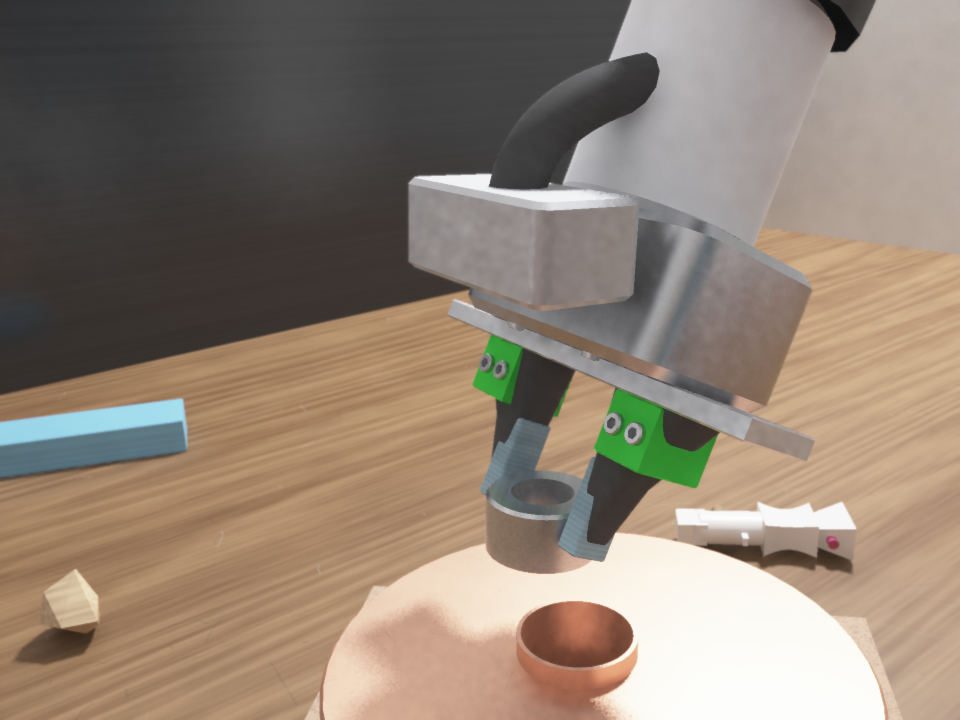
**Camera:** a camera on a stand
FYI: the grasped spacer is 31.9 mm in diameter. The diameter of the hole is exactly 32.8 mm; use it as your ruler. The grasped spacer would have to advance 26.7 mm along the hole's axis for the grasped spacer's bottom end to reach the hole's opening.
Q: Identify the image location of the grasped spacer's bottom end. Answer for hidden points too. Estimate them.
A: (541, 545)

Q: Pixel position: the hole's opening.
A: (576, 632)

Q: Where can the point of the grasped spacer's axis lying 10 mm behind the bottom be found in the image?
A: (542, 514)

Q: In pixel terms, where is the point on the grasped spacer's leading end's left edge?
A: (485, 543)

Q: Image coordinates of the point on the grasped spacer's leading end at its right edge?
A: (596, 548)

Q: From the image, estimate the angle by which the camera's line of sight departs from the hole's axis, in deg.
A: 55

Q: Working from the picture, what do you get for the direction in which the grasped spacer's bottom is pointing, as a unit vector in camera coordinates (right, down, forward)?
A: [-0.01, 0.96, 0.29]

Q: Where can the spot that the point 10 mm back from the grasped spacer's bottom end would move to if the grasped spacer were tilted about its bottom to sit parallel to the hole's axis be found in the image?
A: (540, 514)

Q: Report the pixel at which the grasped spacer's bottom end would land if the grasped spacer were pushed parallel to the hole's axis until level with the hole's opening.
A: (542, 626)

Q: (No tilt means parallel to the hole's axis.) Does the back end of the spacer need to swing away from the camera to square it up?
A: No

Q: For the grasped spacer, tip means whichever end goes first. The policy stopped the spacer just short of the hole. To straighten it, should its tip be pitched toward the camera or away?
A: Its tip should be pitched away from the camera.

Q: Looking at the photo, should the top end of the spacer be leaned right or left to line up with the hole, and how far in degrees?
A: Left, 2°

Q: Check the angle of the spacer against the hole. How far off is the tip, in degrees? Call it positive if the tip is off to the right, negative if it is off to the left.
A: -2°

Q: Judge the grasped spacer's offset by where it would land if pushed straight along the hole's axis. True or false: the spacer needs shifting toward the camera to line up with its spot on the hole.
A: True

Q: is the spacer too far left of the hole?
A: yes

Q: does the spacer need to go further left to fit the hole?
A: no
